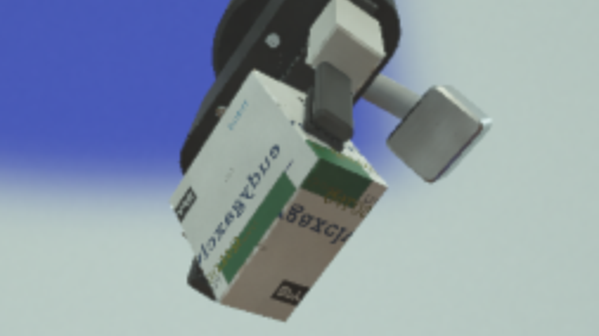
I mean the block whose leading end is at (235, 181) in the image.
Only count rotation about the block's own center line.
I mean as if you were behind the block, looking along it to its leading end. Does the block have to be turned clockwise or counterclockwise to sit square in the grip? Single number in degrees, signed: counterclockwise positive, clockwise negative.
5
